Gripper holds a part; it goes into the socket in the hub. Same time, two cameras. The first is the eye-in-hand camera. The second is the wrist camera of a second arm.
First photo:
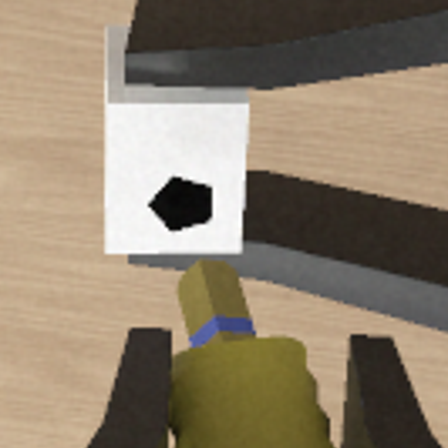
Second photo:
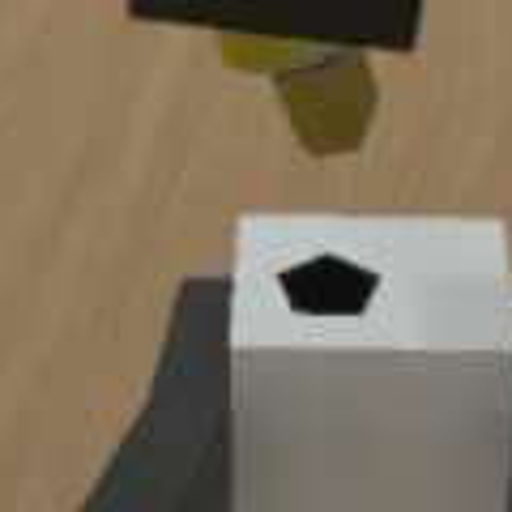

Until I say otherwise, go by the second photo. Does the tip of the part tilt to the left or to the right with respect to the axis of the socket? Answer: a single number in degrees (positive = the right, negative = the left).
16
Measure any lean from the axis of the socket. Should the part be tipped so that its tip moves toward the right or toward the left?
Its tip should move toward the left.
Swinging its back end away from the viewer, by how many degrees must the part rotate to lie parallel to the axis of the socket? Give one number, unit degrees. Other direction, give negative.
10
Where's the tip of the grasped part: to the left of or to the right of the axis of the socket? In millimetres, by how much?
0.6 mm right
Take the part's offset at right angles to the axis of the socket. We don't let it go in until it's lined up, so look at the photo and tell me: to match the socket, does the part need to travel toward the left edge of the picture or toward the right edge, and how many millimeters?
Toward the left edge, 0.6 mm
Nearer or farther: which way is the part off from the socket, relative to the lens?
Nearer
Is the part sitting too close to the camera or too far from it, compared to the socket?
Too close
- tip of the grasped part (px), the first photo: [205, 272]
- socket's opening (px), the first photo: [182, 204]
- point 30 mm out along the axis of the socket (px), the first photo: [196, 334]
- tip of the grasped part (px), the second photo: [338, 132]
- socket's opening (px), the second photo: [328, 286]
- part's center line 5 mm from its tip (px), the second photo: [323, 89]
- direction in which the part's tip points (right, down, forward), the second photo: [0.28, 0.75, 0.60]
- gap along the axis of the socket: 17.6 mm
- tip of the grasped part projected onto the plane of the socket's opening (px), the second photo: [335, 299]
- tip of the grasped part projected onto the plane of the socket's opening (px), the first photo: [196, 200]
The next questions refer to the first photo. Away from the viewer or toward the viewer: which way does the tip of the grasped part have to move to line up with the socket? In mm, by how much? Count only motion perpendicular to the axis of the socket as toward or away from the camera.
0.4 mm away
